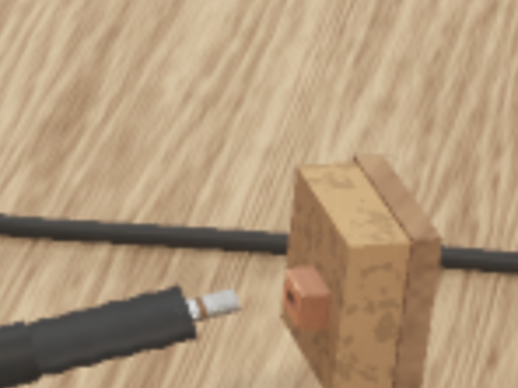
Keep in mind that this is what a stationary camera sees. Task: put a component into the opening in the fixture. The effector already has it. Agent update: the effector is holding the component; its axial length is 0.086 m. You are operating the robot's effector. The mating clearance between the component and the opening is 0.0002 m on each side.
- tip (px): (236, 299)
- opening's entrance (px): (291, 299)
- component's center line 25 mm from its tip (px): (121, 328)
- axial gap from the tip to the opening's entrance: 12.1 mm
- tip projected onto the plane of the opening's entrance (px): (292, 295)
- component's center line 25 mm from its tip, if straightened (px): (120, 308)
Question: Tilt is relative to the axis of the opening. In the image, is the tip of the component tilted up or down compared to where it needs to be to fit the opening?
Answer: up
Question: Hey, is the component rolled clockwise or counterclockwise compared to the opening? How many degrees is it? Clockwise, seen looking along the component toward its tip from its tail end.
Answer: Hard to tell from this view: somewhere between 32° clockwise and 22° counterclockwise. A closer look or another angle would help.
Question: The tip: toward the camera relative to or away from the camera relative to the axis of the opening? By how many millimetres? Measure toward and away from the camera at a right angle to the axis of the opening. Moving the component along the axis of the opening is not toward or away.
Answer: Can't tell exactly from this view: probably between 3.0 mm toward and 8.0 mm away. A closer look or another angle would help.
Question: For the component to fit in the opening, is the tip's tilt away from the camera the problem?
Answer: No
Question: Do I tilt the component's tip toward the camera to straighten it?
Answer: No.
